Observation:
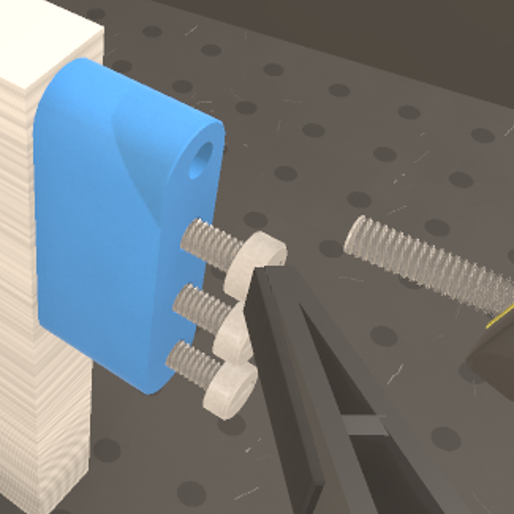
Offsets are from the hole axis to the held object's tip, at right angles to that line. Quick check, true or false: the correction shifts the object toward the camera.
False
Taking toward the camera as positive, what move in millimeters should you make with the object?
-2 mm
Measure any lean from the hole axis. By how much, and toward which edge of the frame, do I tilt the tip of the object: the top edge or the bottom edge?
3° toward the top edge
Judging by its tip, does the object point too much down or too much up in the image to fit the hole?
down
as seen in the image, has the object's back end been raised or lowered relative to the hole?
it's been raised.
